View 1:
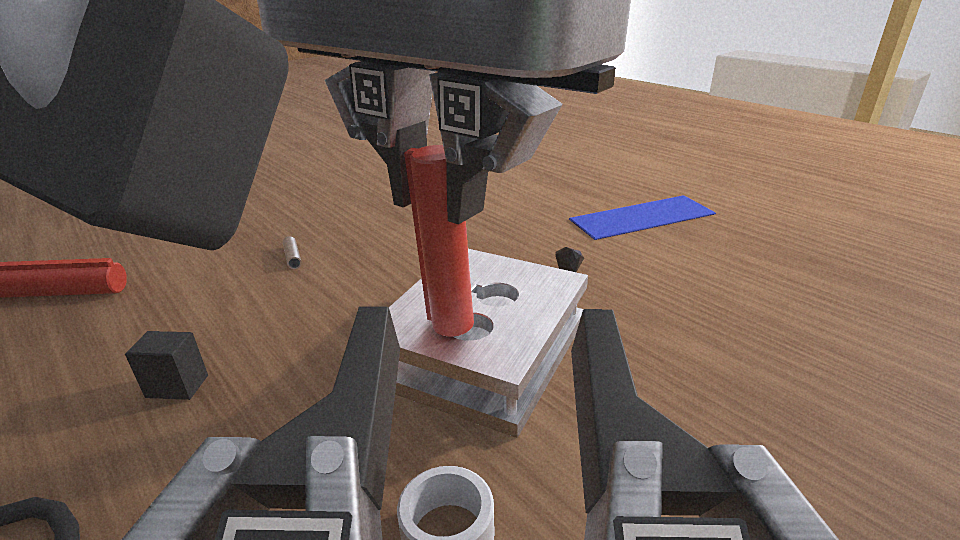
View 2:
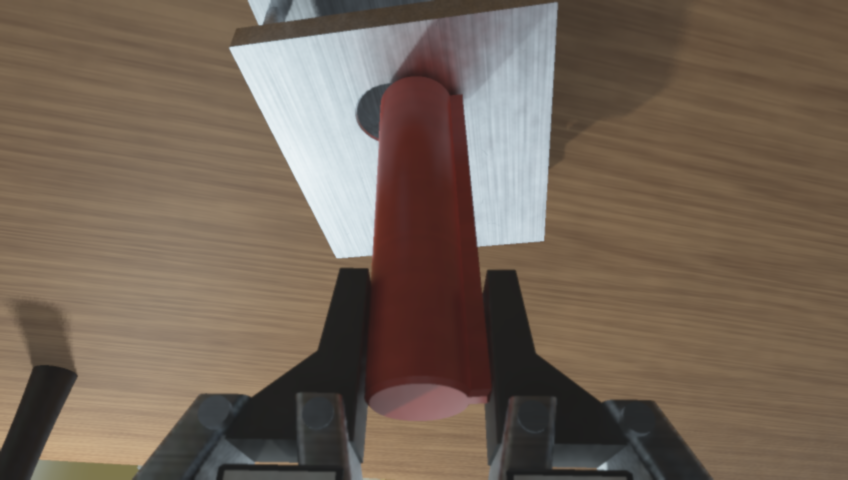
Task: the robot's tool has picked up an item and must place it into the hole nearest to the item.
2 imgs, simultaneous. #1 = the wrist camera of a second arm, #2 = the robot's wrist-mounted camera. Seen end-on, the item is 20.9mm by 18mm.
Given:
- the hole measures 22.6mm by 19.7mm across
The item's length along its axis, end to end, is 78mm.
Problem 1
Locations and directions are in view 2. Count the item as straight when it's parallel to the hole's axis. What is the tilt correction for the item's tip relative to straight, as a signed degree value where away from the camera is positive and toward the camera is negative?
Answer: -2.2°
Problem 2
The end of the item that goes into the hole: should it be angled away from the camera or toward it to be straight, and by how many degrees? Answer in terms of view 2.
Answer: Toward the camera, 2.2°
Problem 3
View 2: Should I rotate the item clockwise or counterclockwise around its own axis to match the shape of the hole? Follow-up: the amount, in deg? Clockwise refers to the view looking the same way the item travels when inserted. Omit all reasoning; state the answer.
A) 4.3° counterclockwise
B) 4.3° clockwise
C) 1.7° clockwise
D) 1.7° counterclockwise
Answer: D
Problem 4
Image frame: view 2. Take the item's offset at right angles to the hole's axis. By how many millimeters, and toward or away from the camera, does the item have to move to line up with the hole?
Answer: 4.6 mm away from the camera.
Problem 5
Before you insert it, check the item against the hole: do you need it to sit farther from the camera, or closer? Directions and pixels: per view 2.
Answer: Farther
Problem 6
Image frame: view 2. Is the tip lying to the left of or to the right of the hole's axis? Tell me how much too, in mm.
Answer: 5.5 mm right
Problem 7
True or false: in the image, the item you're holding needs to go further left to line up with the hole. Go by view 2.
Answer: True
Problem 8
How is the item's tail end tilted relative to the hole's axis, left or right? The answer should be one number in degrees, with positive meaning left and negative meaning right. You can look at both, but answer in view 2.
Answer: -0.9
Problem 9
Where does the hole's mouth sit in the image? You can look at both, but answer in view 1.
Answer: [469, 325]
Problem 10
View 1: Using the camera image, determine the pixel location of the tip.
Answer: [453, 324]
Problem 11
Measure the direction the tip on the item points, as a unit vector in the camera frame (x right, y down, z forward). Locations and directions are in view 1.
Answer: [0.06, 0.84, 0.54]
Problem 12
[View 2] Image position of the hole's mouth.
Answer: [394, 115]
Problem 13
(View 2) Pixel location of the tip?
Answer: [416, 104]
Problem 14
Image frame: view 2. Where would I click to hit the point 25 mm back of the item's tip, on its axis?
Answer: [417, 174]
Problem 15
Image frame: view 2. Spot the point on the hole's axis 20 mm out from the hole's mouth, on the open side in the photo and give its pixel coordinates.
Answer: [391, 171]
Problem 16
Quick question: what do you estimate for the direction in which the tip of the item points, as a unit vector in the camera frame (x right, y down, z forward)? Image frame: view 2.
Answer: [-0.02, -0.79, 0.62]
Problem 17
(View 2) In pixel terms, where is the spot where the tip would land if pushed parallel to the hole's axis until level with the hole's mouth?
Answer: [416, 102]
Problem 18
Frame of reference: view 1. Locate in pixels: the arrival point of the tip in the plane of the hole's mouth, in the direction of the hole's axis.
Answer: [453, 326]
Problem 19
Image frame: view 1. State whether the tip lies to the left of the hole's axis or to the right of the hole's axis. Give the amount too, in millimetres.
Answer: 7.2 mm left
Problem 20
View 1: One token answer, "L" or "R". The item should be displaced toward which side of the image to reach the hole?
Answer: R
